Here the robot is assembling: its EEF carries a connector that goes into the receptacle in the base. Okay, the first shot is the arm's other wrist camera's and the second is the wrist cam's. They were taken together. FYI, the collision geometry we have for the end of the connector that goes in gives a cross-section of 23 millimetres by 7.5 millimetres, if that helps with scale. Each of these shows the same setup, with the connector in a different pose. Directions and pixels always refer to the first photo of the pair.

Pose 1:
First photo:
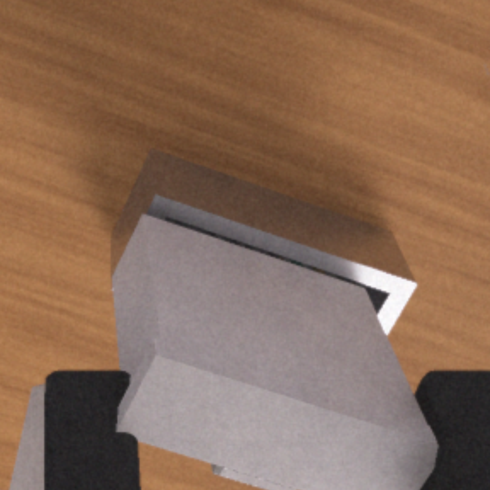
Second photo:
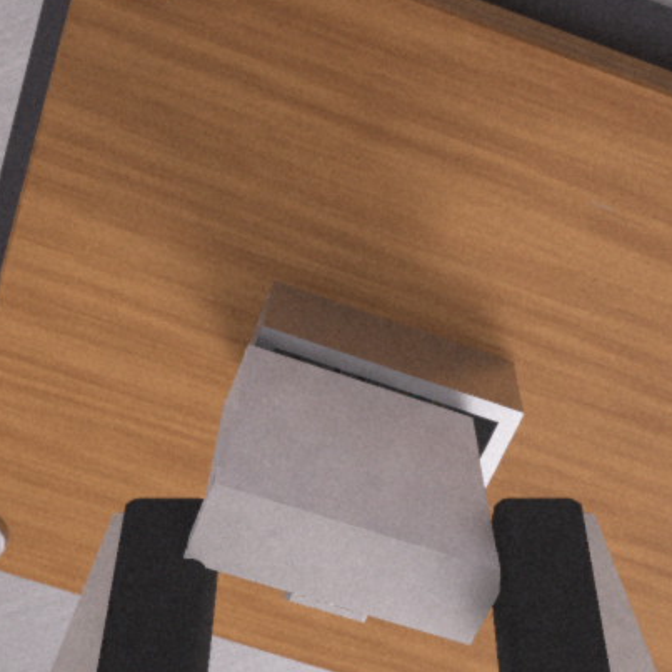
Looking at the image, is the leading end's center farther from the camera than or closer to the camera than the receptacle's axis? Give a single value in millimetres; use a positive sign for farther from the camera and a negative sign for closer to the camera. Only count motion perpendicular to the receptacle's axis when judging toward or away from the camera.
-2
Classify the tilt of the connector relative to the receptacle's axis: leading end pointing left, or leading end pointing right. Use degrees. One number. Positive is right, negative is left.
-2
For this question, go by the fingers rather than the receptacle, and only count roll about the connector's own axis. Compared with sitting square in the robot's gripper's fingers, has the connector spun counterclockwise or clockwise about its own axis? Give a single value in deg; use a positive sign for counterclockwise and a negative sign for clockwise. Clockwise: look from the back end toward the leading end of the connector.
-21
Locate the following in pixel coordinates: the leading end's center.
(238, 280)
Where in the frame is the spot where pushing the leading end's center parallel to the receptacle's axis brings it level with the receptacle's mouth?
(237, 277)

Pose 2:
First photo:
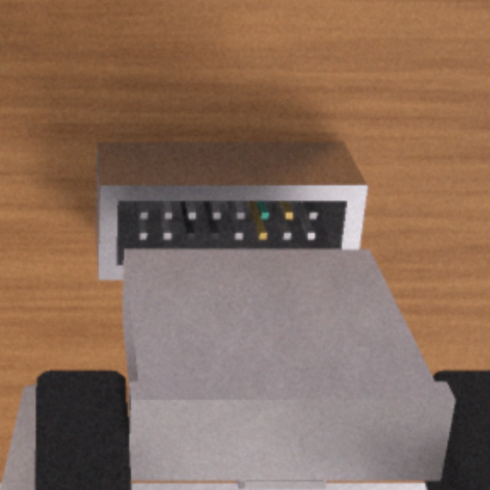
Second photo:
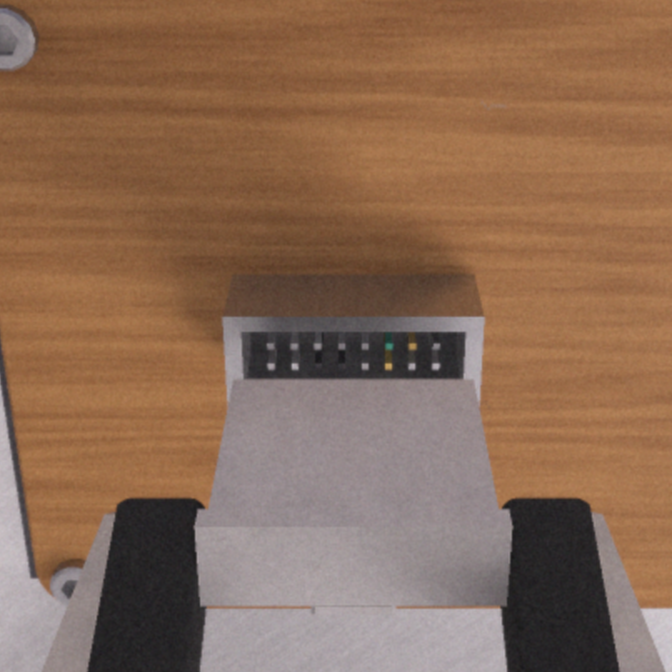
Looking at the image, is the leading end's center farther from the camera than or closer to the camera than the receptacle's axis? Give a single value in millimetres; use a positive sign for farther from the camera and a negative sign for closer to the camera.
0
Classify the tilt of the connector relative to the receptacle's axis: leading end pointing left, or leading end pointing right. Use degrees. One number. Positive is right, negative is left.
0
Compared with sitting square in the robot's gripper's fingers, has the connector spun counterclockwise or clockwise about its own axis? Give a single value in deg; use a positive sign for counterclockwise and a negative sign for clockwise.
0
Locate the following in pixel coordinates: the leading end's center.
(243, 280)
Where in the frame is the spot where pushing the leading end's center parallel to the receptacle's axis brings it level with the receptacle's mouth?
(230, 233)
